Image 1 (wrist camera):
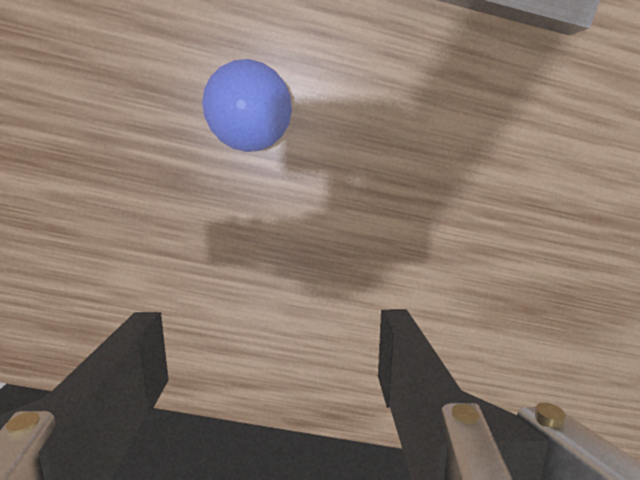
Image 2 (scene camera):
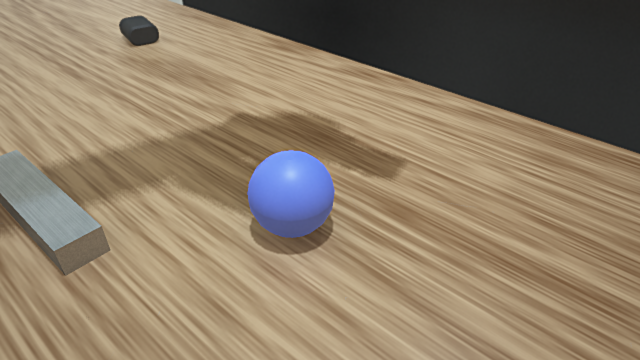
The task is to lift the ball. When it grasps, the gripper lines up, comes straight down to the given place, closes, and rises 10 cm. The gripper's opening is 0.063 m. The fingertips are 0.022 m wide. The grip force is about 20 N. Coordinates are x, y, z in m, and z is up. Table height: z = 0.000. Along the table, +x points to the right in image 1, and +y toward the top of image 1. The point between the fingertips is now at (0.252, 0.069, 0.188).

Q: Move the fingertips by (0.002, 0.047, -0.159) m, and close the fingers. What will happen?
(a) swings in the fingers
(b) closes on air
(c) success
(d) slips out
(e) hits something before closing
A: e

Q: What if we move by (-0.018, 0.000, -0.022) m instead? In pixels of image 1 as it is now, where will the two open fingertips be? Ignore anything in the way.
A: (133, 313) and (316, 311)

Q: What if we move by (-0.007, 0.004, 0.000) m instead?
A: (138, 335) and (355, 332)

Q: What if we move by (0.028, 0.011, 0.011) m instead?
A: (253, 328) and (490, 325)

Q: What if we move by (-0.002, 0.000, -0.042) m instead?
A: (197, 291) and (356, 289)

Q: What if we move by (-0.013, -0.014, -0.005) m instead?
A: (134, 378) and (334, 375)

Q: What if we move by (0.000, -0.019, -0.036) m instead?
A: (201, 340) and (361, 338)

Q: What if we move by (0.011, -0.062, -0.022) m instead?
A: (230, 459) and (391, 455)

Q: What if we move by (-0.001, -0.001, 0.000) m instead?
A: (161, 348) and (374, 345)
